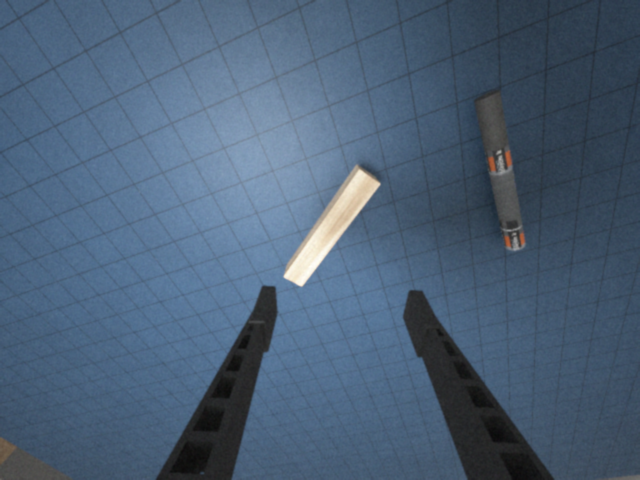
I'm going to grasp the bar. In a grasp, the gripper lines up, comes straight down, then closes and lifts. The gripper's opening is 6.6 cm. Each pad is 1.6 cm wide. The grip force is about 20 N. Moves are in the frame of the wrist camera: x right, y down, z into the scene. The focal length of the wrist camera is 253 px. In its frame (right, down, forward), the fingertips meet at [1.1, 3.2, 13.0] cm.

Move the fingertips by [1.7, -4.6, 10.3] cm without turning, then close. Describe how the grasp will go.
A finger hits the bar on the way in.

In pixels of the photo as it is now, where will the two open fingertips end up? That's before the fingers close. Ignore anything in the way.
[313, 224] and [385, 226]

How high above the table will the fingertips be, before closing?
1.2 cm
